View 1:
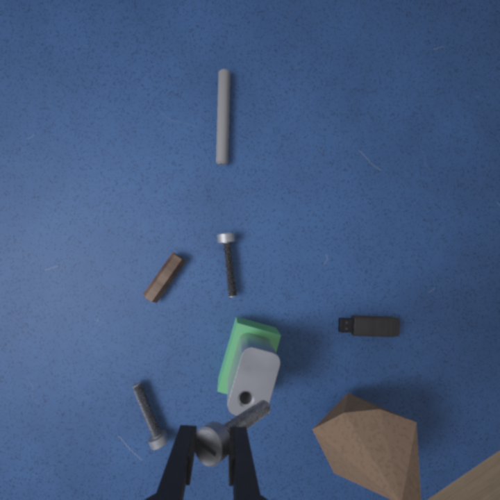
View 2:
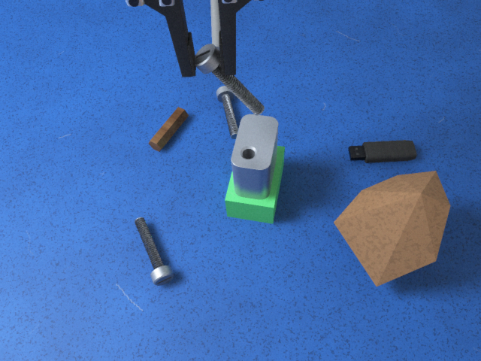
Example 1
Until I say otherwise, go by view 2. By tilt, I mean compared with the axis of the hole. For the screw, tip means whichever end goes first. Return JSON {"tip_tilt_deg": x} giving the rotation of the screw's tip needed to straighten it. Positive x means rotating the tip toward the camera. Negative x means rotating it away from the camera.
{"tip_tilt_deg": -4}
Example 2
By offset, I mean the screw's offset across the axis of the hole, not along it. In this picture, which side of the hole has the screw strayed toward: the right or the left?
It has strayed toward the right.
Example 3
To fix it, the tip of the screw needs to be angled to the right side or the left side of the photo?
It needs to be angled to the left side.
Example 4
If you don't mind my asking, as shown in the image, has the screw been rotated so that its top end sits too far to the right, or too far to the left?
Its top end sits 35° too far to the left.
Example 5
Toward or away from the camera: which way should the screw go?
Toward the camera
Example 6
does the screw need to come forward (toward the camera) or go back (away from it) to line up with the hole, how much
forward, 10.0 mm
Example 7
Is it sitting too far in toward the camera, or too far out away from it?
Too far out away from it
